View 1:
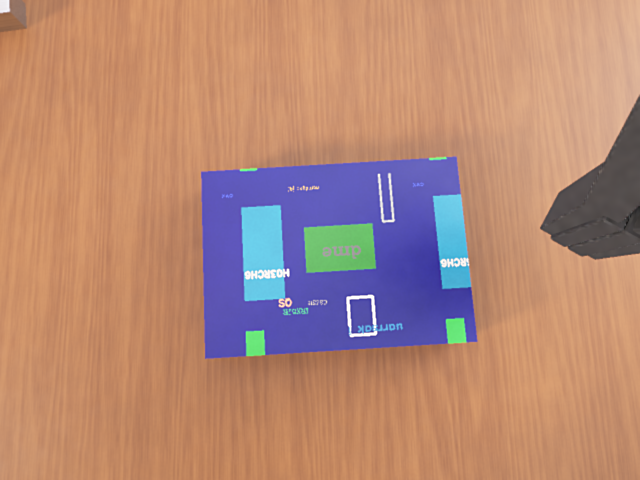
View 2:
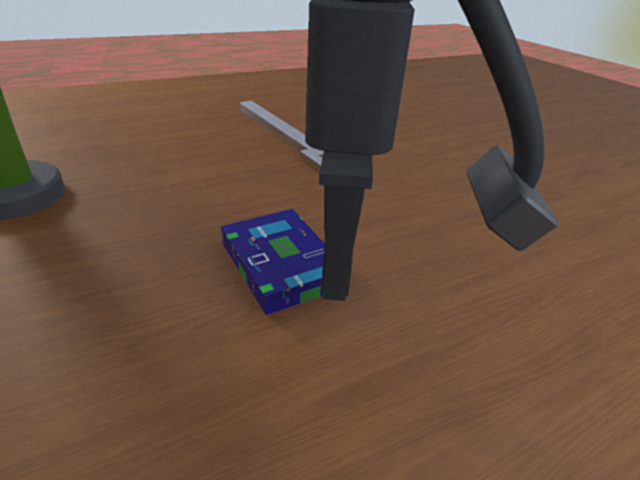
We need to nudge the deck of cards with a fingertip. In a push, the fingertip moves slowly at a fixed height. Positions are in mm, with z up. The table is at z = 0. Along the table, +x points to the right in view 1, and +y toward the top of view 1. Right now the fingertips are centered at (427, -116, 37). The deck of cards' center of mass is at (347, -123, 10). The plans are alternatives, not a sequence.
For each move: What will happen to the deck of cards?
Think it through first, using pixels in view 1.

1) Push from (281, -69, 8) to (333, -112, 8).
Center of mass: (334, 257)
Path: (173, 126) to (297, 228)
The line of the push goes through the center of mass.
The fingertip meets that side 47° from head-on, so it slides along it, and the force ends up right of the center of mass.
That turns it counterclockwise.
Answer: It slides, and turns counterclockwise by about 20° (seen from above).

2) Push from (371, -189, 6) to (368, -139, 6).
Center of mass: (334, 257)
Path: (399, 435) to (387, 297)
Looking along the push, its line passes 20 mm right of the center of mass.
Pushing on the right turns it counterclockwise.
Answer: It slides, and turns counterclockwise by about 20° (seen from above).

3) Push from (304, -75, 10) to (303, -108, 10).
Center of mass: (334, 257)
Path: (226, 139) to (222, 218)
Looking along the push, its line passes 44 mm right of the center of mass.
Pushing on the right turns it counterclockwise.
Answer: It slides, and turns counterclockwise by about 20° (seen from above).
